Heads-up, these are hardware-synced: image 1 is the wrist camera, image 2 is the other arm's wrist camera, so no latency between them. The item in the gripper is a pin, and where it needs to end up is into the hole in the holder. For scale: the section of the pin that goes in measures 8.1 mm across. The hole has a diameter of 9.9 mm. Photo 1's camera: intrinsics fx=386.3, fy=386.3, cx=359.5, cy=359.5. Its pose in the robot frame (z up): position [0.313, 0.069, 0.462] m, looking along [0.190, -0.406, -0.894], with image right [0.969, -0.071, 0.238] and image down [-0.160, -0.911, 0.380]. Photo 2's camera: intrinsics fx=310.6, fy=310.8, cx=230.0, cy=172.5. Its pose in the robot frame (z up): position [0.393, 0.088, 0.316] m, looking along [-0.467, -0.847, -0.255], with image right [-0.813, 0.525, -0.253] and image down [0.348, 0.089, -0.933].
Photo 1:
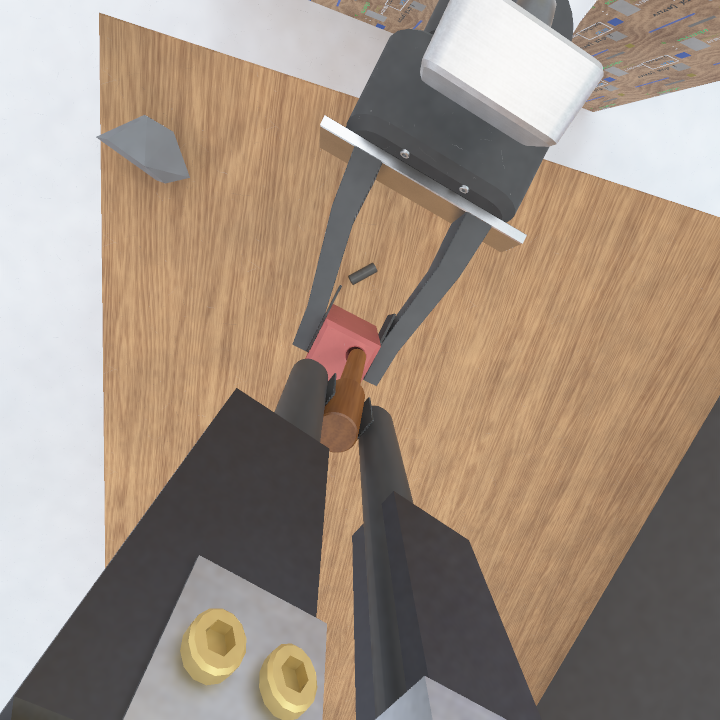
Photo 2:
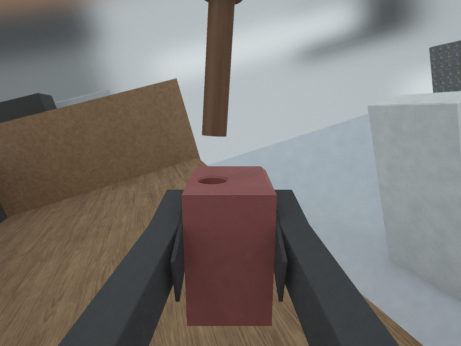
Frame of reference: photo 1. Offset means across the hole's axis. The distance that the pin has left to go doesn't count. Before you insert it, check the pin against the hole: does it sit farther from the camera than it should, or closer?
Closer

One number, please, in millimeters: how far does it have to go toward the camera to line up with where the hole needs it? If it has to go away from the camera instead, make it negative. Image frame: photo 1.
-4.4 mm

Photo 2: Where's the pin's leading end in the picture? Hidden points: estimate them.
(214, 135)

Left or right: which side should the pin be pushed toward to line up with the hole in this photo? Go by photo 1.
left

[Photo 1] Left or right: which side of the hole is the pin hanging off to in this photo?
right

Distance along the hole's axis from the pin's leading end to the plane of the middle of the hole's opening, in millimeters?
16.1 mm

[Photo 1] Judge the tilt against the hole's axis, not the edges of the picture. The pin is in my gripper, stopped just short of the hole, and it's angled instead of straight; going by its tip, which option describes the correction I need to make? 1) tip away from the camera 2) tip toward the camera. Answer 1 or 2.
1

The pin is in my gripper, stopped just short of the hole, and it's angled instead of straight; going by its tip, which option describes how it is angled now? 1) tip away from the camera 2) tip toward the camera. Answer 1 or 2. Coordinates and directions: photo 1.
2

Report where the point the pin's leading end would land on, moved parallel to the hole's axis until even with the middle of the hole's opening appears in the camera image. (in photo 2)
(214, 183)

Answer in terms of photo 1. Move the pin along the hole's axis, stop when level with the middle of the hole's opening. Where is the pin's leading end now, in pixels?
(357, 348)

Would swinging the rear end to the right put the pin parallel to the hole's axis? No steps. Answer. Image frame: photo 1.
Yes

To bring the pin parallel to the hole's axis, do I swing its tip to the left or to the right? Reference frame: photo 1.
Left

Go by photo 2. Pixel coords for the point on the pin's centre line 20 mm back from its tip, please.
(217, 72)

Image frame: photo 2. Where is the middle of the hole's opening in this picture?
(212, 179)

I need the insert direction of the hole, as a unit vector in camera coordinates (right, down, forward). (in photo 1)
[-0.01, -0.29, 0.96]

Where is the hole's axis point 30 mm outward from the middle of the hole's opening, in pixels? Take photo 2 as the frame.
(211, 91)

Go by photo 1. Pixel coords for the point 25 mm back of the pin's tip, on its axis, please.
(351, 377)

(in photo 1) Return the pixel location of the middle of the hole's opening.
(355, 356)

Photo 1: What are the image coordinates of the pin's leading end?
(357, 357)

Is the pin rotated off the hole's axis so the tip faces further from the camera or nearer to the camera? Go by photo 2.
Nearer

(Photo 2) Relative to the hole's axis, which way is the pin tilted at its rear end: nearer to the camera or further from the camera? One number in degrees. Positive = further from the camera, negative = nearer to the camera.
4.8
